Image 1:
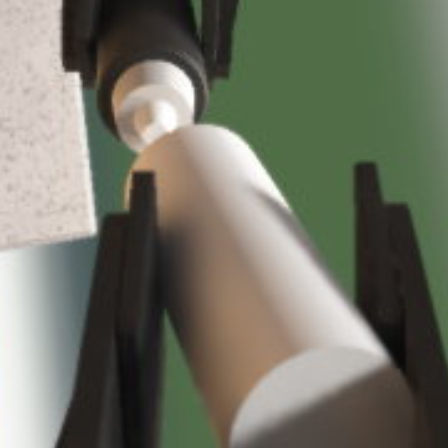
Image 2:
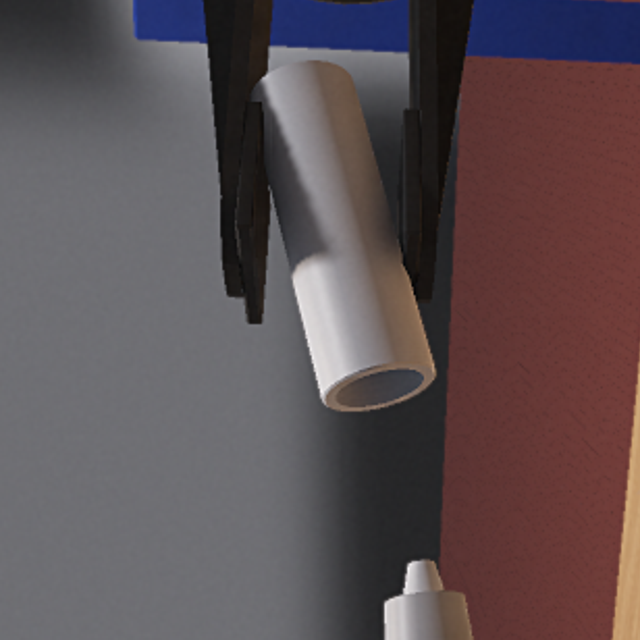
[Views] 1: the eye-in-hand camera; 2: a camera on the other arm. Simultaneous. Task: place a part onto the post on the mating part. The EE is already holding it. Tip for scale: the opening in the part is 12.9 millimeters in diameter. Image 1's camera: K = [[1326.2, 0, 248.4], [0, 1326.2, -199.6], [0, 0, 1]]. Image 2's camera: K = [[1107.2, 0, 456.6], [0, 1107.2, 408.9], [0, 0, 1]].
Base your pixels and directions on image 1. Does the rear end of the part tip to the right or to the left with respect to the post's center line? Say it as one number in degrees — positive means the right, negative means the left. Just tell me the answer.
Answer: +9

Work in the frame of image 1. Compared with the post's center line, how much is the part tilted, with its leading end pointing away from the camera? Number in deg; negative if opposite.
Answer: +1

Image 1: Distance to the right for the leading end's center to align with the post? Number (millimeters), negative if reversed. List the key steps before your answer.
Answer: Leading end at (192, 189), post at (155, 135)
Gap along the axis ≈ 24.8 mm
Pushed straight on, it lands at (182, 106)
Its miss has a component of 29.0 px to the right
Scale that way ≈ 7.23 px/mm
Offset = 29.0 / 7.23 = 4.0 mm
Final answer: -4.0

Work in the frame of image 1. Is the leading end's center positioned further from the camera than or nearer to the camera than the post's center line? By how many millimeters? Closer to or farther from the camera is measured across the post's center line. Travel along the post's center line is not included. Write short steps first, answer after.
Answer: Image 1: leading end at (192, 189), post at (155, 135)
Image 2: leading end at (379, 388), post at (421, 563)
Let g be the gap along the axis, d the offset away from image 1's camera, and s the offset to the right in image 1
s ≈ 4.0 mm
In image 1 it looks 6.7 mm out along the axis: 0.41 g + 0.91 d - 0.02 s = 6.7
In image 2 it looks 25.1 mm out along the axis: 0.97 g - 0.24 d + 0.03 s = 25.1
Solving: g = 24.8 mm, d = -3.7 mm
Final answer: Nearer, 3.7 mm
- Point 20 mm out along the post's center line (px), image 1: (161, 202)
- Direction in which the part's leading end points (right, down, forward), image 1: [-0.26, -0.13, 0.96]
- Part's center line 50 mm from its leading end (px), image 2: (302, 98)
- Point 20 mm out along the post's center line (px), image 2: (408, 428)
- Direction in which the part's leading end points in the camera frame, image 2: [0.26, 0.91, -0.31]
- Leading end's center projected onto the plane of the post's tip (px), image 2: (394, 558)
